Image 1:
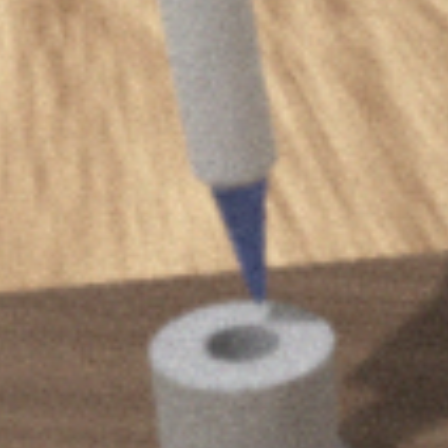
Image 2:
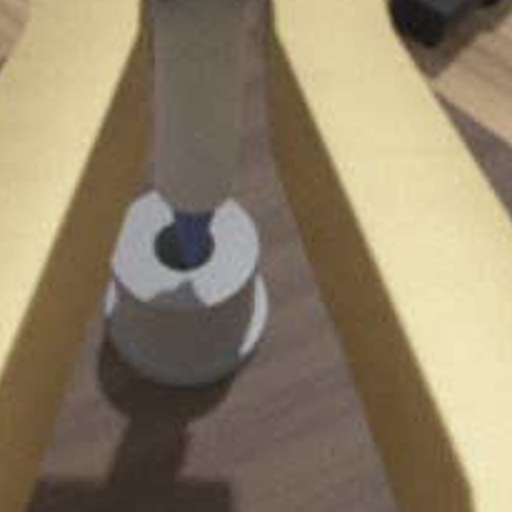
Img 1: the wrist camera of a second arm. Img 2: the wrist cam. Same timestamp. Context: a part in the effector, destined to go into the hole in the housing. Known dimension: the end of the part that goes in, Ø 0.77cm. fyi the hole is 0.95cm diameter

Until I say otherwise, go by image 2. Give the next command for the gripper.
Swing the part's rear end 2.7 degrees left and 5.3 degrees to the near side, pivoting on its lower end. Shift the part 0.9 mm left and 5.5 mm to the far side. Then slide it straight in.
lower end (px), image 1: [259, 300]
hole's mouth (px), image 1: [241, 343]
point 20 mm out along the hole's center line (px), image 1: [230, 194]
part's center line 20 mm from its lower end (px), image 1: [233, 157]
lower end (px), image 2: [190, 265]
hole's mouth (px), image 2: [183, 245]
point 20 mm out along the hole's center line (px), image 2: [180, 171]
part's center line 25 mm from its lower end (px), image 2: [195, 155]
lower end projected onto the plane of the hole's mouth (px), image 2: [191, 275]
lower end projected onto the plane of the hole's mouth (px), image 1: [261, 323]
